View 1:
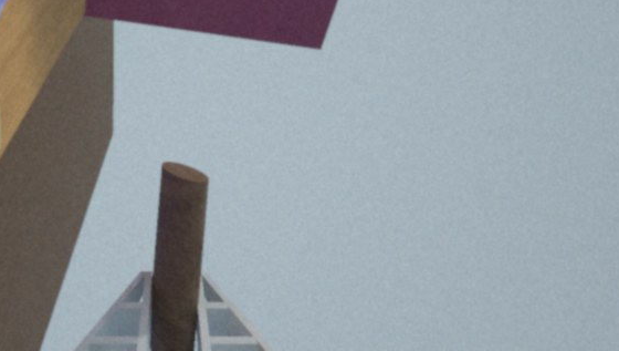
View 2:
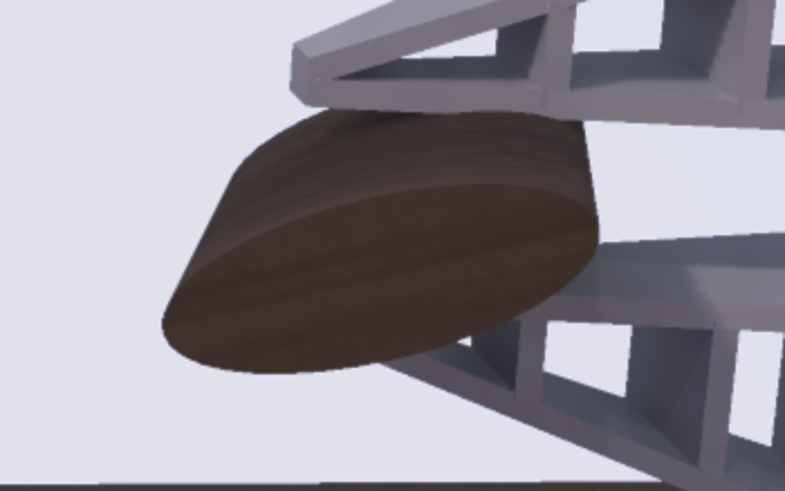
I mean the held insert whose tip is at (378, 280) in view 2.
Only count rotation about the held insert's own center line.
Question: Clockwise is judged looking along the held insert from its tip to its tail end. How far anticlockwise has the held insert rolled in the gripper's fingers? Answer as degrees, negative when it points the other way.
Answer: 18.4
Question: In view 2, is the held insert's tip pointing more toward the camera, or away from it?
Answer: toward
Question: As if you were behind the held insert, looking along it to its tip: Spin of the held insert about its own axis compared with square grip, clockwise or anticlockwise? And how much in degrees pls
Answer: clockwise, 18.4°
